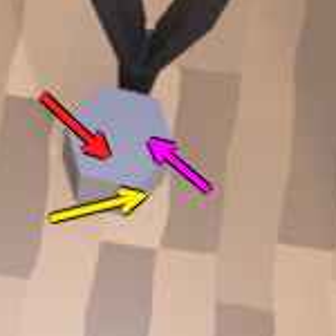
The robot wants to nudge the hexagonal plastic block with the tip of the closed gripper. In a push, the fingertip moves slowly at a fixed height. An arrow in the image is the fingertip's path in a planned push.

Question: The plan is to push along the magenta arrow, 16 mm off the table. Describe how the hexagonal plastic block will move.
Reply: It slides, and turns counterclockwise by about 25° (seen from above).
